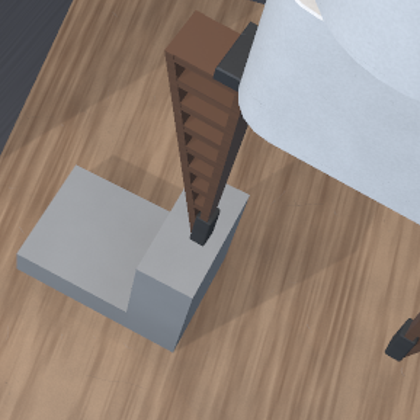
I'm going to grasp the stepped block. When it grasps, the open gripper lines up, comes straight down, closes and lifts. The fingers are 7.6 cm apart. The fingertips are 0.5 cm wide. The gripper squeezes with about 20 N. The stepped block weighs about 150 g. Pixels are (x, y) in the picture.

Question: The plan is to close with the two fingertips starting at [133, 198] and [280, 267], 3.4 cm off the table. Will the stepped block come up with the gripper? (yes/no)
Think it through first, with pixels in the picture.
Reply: Way in: clear.
The fingers overlap it by 3.0 cm from their tips.
Width at the pads: 2.6 cm
Once gripped, the pads press on it head-on.
Weight: about 150 g
Center of mass: [151, 255], 2.4 cm horizontally from the middle of where it's gripped
The pads can hold that.
Answer: yes
